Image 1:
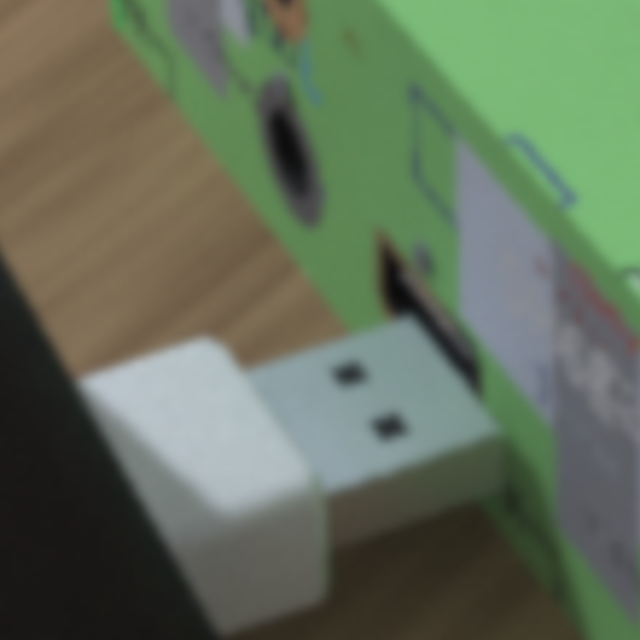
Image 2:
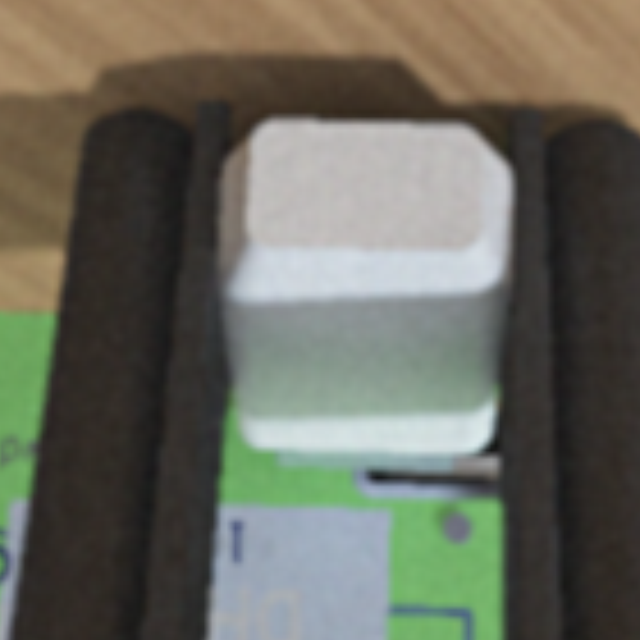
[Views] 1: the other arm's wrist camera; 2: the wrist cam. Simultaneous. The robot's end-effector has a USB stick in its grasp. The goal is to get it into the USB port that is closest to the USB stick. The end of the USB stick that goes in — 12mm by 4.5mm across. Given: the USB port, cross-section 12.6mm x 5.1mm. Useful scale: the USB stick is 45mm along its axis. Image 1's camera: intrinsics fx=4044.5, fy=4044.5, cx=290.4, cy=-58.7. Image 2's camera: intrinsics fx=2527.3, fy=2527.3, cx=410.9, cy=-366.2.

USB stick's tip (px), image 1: [459, 400]
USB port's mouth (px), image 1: [428, 328]
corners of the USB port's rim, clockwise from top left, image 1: [380, 236], [475, 355], [477, 422], [383, 303]
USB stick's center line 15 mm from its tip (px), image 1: [223, 481]
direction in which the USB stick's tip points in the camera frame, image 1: [0.91, -0.27, 0.32]
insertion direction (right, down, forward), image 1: [0.91, -0.27, 0.32]
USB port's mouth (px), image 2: [458, 449]
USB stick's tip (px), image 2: [365, 435]
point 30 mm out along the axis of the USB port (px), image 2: [474, 300]
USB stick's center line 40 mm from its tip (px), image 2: [365, 221]
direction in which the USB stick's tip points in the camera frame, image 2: [-0.02, 0.56, 0.83]
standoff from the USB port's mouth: 1 mm
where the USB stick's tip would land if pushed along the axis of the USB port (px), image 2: [365, 440]
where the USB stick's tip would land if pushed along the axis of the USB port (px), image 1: [476, 394]
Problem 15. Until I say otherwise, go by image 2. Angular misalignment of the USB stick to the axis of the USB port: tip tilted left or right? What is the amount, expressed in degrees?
0°
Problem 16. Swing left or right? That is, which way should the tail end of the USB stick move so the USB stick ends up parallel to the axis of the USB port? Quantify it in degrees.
0°
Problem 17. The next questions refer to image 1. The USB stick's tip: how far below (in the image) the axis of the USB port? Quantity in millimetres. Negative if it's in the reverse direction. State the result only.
+5
